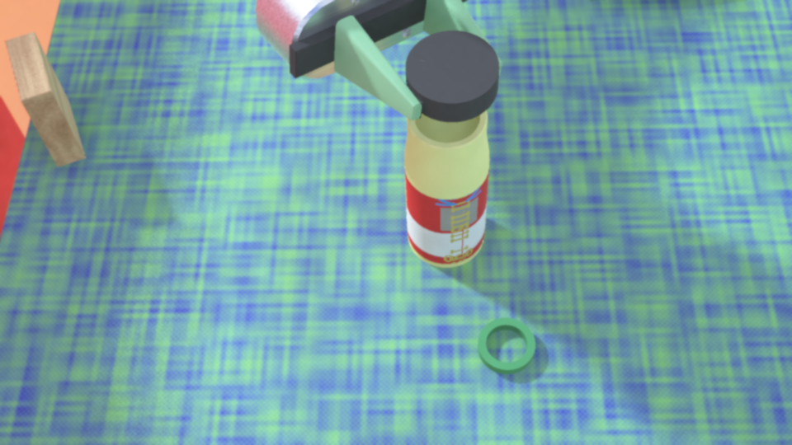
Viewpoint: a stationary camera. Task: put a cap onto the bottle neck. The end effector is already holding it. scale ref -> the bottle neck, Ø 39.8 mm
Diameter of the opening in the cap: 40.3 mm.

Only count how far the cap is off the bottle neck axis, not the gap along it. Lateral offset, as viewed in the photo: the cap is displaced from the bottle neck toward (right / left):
Right
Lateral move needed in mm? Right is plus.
-2.3 mm
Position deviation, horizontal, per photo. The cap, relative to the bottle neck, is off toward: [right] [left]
Right
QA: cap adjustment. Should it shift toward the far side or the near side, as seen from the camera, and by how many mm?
Far side, 3.5 mm
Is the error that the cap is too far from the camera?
No
